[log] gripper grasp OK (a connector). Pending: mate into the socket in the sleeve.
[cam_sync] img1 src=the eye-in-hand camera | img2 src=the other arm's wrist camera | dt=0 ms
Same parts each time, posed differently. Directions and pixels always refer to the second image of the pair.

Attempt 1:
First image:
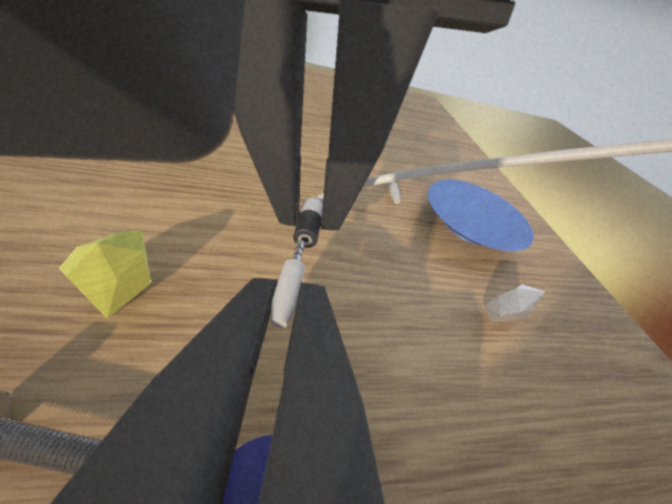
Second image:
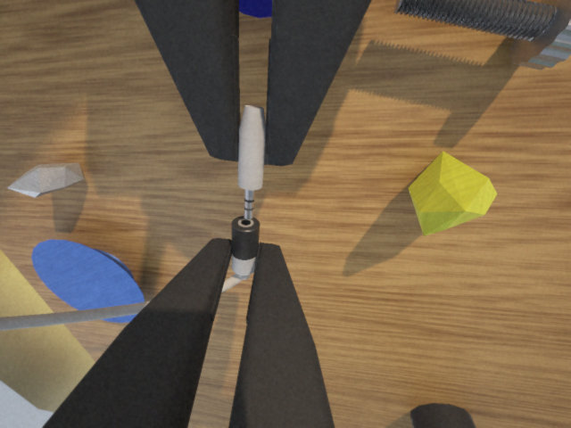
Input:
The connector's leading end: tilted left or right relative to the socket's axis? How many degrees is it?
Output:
left, 1 deg

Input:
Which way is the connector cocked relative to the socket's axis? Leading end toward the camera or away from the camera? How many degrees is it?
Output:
0 deg
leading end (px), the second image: [248, 217]
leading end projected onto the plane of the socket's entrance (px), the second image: [248, 224]
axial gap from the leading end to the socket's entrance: 3.3 mm

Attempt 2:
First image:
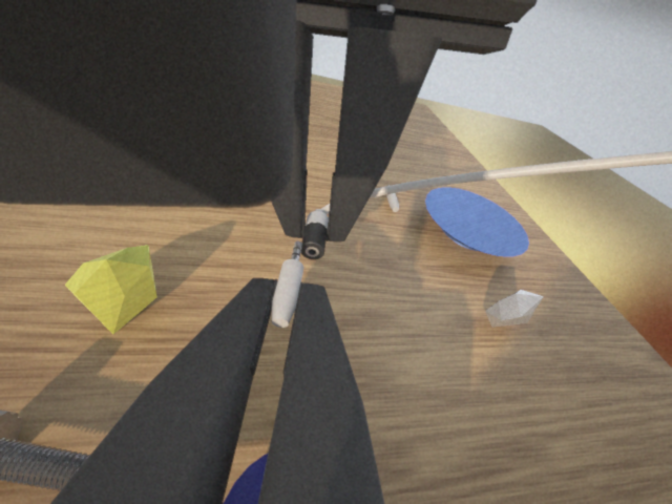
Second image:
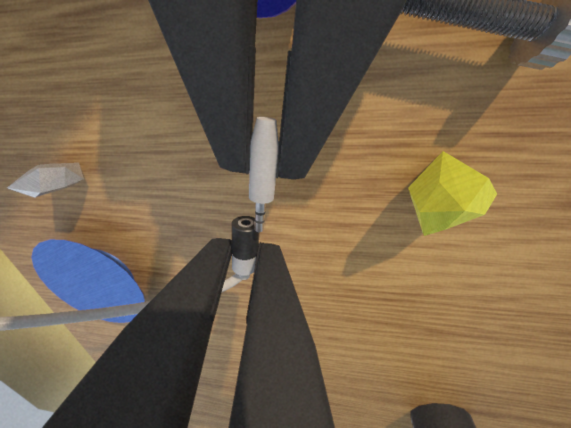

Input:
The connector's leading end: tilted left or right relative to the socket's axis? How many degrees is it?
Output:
0 deg

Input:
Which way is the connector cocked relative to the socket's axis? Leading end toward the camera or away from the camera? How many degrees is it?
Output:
0 deg
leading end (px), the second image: [259, 230]
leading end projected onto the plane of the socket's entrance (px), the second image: [258, 232]
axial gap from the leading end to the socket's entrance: 1.2 mm

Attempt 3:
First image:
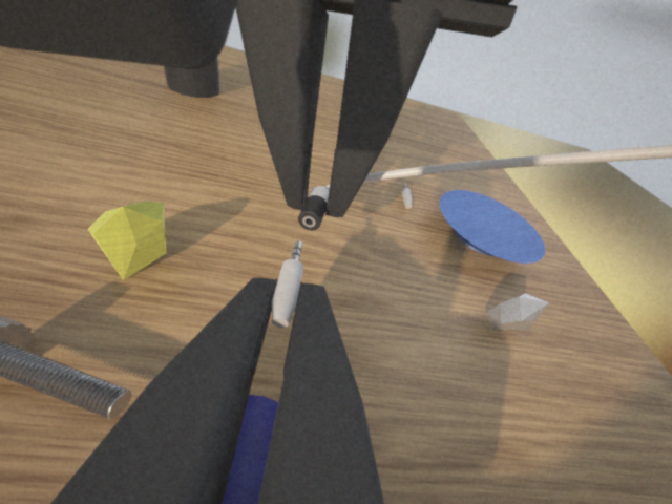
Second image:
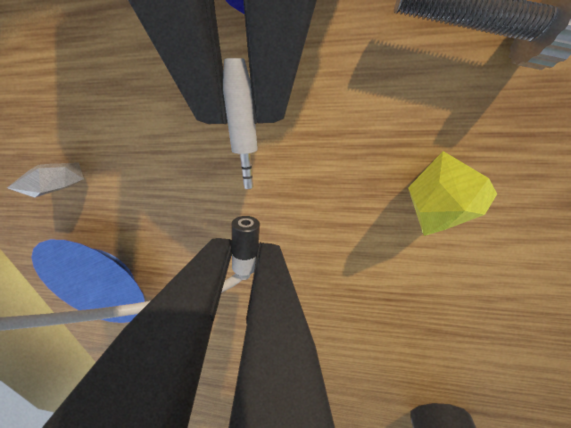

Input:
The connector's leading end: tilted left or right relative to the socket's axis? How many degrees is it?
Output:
right, 8 deg

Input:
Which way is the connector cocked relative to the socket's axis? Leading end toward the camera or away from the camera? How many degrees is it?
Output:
toward, 2 deg
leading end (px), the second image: [248, 188]
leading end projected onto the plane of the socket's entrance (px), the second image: [247, 221]
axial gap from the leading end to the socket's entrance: 14.8 mm

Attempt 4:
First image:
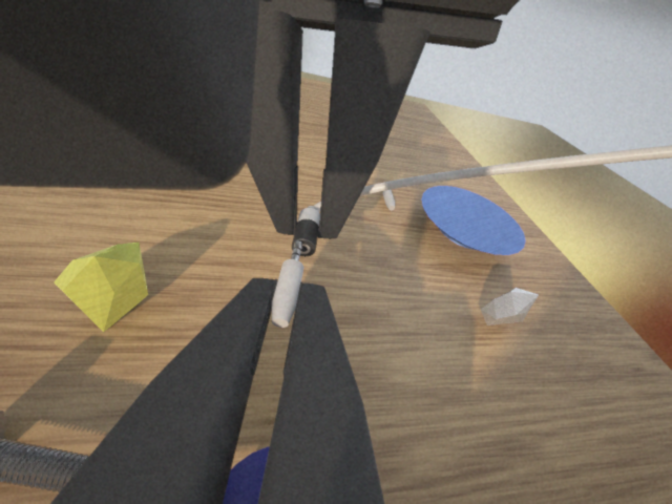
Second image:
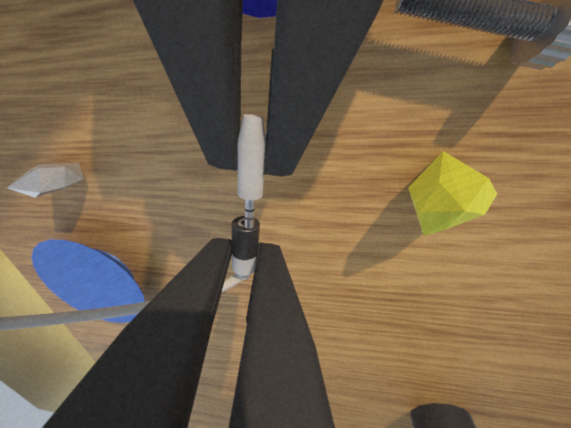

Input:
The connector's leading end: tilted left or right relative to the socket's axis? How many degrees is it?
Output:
0 deg

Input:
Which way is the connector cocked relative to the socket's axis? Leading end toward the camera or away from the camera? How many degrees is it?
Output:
0 deg
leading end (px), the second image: [249, 227]
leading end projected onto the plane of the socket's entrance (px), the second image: [248, 229]
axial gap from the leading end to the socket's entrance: 1.2 mm

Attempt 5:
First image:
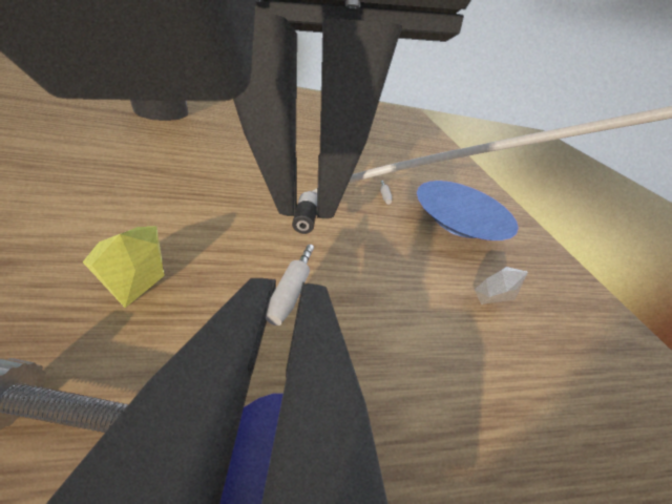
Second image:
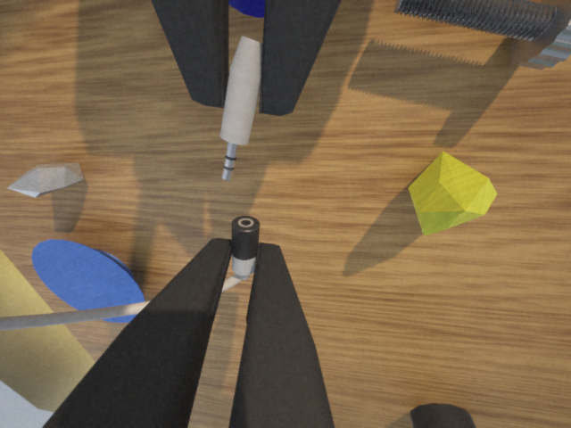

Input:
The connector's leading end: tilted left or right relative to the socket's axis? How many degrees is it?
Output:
left, 10 deg

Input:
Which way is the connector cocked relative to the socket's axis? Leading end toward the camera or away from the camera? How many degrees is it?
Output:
away, 3 deg
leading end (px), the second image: [226, 179]
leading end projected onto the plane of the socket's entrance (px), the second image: [227, 226]
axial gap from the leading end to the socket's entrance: 19.4 mm
